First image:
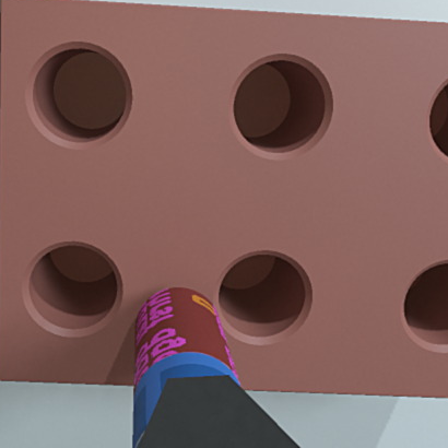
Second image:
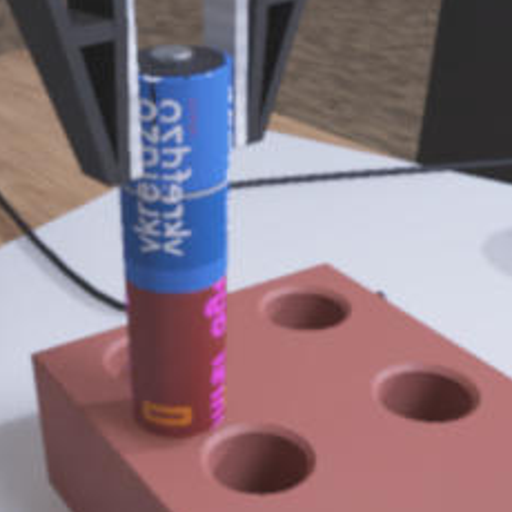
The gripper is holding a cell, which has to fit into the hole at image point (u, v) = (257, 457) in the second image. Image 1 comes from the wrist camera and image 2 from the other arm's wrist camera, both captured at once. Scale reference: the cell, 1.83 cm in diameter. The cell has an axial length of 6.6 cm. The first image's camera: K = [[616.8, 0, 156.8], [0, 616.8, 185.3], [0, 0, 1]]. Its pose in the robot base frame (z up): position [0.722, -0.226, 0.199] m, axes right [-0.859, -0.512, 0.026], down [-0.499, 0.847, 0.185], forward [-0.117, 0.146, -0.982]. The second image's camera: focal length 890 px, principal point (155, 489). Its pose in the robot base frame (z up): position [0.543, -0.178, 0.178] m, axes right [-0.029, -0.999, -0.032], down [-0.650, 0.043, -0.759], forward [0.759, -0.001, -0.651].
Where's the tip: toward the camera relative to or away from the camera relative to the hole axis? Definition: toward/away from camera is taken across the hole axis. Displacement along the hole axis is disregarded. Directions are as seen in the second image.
away
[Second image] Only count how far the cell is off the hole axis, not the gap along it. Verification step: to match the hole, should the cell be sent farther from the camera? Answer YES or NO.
NO
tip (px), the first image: (177, 327)
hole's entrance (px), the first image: (263, 298)
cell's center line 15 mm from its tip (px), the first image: (182, 359)
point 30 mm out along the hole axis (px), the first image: (297, 362)
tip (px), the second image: (178, 411)
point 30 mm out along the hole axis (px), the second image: (265, 316)
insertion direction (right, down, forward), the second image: [0.03, 0.76, 0.65]
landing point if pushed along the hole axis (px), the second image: (178, 419)
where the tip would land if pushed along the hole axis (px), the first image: (177, 323)
